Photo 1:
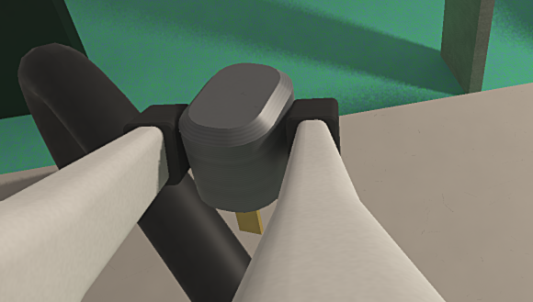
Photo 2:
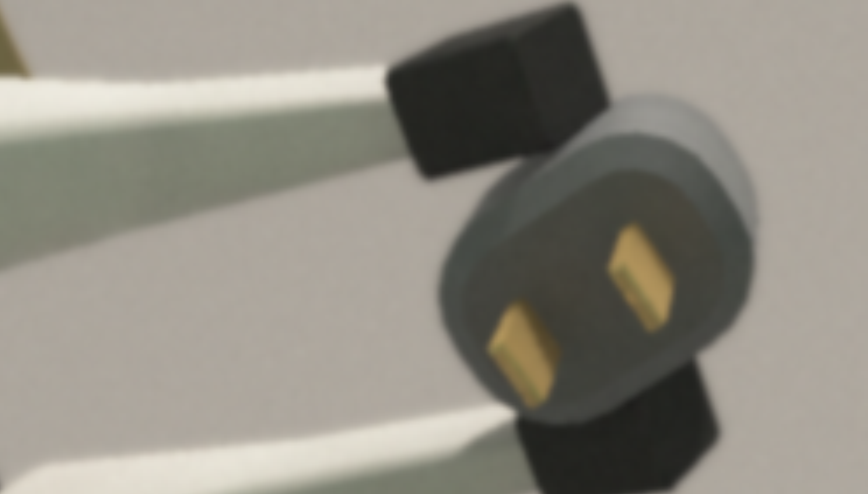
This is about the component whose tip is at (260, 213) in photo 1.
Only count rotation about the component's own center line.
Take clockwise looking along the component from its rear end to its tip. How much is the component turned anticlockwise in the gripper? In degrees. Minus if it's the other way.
-15
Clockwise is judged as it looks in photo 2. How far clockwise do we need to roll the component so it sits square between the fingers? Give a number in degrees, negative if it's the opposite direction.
15
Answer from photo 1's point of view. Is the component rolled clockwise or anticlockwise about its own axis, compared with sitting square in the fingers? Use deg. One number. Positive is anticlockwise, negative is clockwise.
-15
